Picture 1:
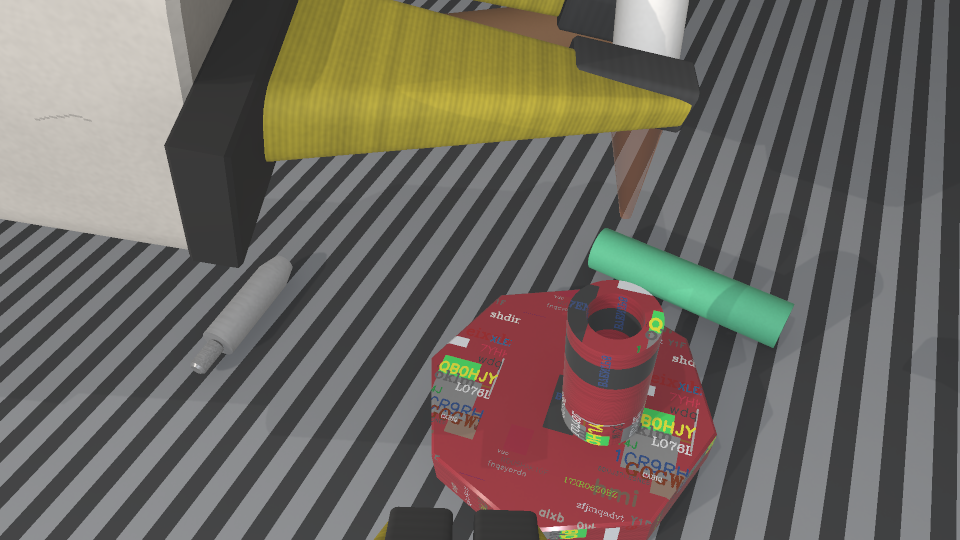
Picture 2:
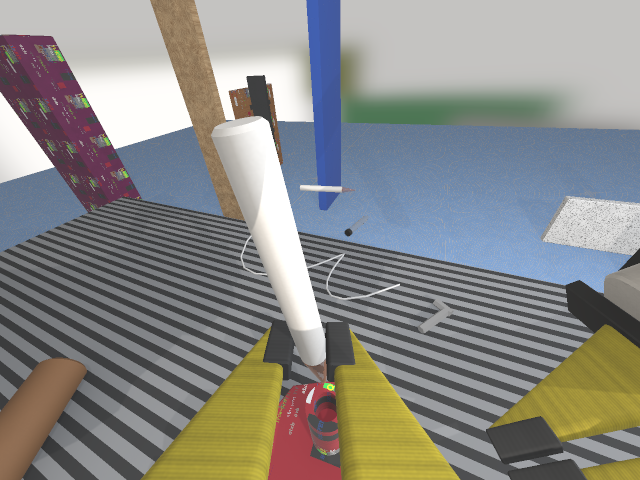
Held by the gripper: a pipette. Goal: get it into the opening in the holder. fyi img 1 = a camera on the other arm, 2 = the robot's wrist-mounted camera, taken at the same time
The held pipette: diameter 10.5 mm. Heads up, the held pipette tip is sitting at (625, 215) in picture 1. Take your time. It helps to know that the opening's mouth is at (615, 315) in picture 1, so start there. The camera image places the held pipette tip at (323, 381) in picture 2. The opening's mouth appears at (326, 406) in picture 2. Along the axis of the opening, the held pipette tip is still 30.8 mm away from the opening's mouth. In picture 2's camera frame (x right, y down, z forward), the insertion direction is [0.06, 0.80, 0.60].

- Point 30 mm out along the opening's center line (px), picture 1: (630, 218)
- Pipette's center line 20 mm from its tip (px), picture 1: (637, 121)
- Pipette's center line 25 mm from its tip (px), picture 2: (313, 350)
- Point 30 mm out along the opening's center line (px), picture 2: (323, 379)
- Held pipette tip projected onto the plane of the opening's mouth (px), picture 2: (326, 408)
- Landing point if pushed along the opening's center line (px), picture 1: (611, 315)
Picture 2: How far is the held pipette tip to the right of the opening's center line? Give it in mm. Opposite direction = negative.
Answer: -0.1
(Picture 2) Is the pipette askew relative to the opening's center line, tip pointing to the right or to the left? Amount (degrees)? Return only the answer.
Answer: 6° right
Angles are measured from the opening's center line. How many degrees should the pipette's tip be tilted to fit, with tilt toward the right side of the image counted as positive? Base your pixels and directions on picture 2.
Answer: -6°
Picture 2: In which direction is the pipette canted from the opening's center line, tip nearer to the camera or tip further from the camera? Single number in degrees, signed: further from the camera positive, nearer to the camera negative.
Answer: -1
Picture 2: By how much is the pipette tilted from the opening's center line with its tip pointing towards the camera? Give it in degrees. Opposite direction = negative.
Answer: 1
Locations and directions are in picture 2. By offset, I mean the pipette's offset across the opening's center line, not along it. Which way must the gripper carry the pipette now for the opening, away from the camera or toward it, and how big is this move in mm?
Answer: Away from the camera, 0.9 mm.
